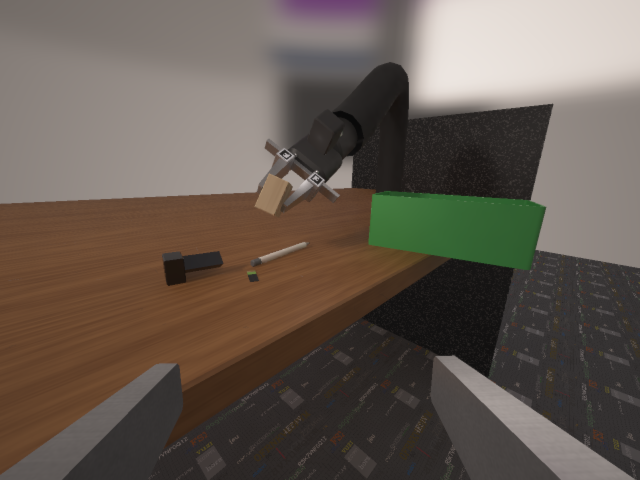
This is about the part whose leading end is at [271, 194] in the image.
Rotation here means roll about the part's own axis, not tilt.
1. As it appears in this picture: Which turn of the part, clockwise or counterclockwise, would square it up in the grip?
clockwise
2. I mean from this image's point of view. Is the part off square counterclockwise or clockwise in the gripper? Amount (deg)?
14° counterclockwise
